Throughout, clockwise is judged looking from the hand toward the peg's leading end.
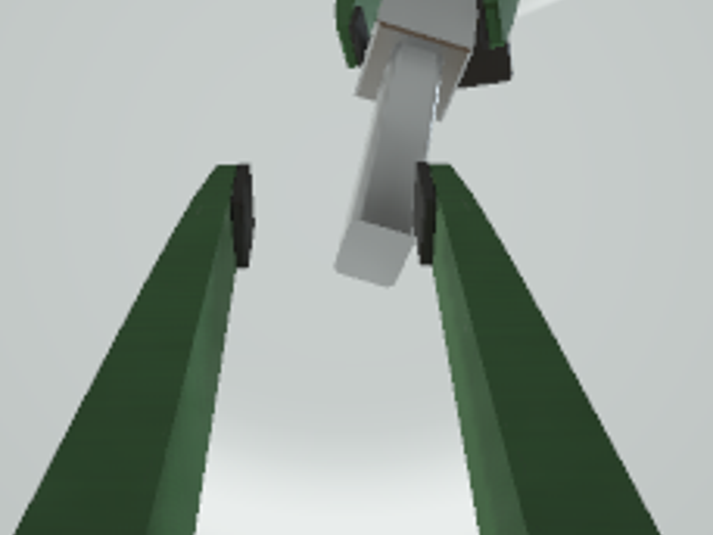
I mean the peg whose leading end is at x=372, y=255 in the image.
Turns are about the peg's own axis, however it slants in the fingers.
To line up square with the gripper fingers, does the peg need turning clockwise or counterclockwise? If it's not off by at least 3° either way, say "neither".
Clockwise
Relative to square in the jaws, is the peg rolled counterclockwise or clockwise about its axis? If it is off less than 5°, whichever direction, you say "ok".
Counterclockwise
